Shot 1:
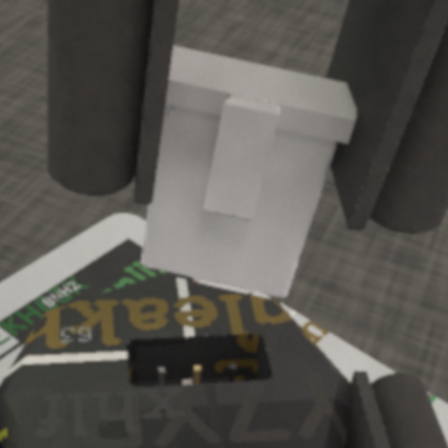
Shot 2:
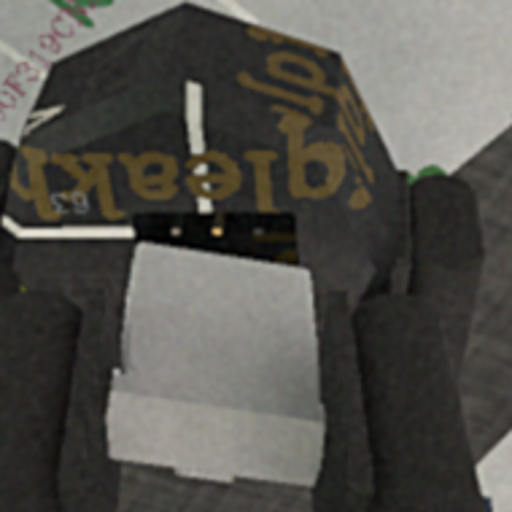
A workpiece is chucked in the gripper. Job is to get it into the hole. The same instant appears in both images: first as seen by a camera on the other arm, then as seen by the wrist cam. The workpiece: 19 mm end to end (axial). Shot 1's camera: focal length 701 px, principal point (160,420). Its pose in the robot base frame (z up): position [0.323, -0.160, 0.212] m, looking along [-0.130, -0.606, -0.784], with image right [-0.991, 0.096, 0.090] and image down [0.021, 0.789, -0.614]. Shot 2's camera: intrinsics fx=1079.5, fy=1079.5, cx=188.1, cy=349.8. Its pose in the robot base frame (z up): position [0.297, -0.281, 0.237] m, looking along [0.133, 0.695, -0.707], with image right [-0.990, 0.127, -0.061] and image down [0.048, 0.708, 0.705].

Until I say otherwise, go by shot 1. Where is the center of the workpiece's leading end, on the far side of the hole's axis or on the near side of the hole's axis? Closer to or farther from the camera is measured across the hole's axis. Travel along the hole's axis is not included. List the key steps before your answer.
Shot 1: leading end at (217,265), hole at (198,359)
Shot 2: leading end at (217,283), hole at (215,241)
Let g be the gap along the axis, d the offset away from shot 1's camera, and s the offset to the right in shot 1
s ≈ 1.1 mm
In shot 1 it looks 10.1 mm out along the axis: 0.68 g + 0.73 d - 0.01 s = 10.1
In shot 2 it looks 3.7 mm out along the axis: 0.64 g - 0.77 d - 0.04 s = 3.7
Solving: g = 10.6 mm, d = 4.0 mm
Answer: far side
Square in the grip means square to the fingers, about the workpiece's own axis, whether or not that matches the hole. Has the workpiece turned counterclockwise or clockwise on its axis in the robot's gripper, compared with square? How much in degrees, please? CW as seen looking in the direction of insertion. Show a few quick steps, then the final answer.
Across its leading end, its midline runs from (146,249) to (288,281)
Square in the fingers, that would run from (144,257) to (288,273)
So it's rolled about 11° clockwise
Answer: clockwise, 11°
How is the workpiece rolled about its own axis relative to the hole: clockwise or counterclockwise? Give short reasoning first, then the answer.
Across its leading end, its midline runs from (146,249) to (288,281)
Matched to the hole, that would run from (144,261) to (287,268)
So it's rolled about 17° clockwise
Answer: clockwise
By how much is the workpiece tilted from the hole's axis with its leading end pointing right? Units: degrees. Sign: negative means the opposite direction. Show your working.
Leading end at (217,265)
10 mm back along its center line: (236,180)
If it were straight, that would be at (225,183)
The difference has a component of 10.8 px right
At about 10.43 px/mm, that's 10.8 / 10.43 = 1.0 mm
Its back end leans asin(1.0 / 10) = 6° that way, so its leading end points left
Answer: -6
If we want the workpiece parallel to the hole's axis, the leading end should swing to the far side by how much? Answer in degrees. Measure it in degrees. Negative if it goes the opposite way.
+4
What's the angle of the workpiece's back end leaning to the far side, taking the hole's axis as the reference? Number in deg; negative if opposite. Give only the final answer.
+4
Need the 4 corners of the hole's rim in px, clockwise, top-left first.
(125,339), (262,332), (273,379), (129,387)
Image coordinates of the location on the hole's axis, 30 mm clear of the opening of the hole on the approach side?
(219,109)
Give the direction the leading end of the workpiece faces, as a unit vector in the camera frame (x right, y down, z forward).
[-0.13, 0.65, 0.75]
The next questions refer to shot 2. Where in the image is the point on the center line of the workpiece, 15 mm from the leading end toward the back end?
(216,400)
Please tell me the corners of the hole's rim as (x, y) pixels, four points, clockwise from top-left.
(129,212), (295,210), (299,270), (140,270)
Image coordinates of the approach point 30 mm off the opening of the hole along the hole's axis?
(171,479)
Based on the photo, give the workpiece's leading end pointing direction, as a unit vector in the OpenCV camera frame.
[0.03, -0.66, 0.75]
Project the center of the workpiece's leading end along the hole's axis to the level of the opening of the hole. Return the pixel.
(230,211)
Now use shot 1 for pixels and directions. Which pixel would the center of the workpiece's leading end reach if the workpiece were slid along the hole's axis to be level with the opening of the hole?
(210,335)
